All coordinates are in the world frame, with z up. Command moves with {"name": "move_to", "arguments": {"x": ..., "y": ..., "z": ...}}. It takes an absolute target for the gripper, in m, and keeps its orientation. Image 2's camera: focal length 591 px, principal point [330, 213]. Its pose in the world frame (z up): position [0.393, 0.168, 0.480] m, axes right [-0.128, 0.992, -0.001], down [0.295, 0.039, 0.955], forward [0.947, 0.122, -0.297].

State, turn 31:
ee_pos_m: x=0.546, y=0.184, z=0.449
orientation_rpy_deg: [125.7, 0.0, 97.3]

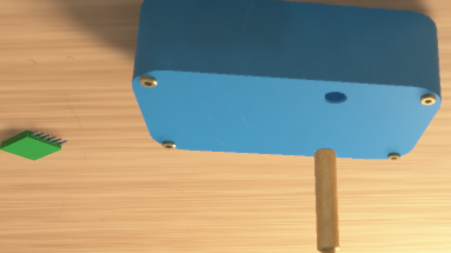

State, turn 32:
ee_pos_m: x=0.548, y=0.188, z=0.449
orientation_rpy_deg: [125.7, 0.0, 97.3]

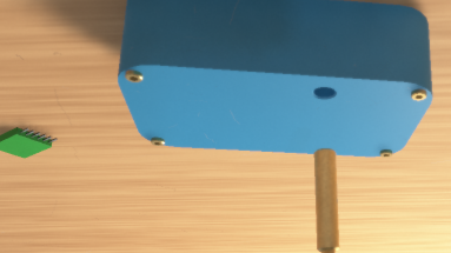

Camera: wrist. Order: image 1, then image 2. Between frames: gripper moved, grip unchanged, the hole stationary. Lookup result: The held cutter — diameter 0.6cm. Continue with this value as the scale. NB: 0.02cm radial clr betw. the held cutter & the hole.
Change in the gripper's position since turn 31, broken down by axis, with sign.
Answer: x=0.002, y=0.004, z=0.000

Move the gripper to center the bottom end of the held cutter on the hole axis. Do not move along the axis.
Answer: {"name": "move_to", "arguments": {"x": 0.552, "y": 0.188, "z": 0.449}}
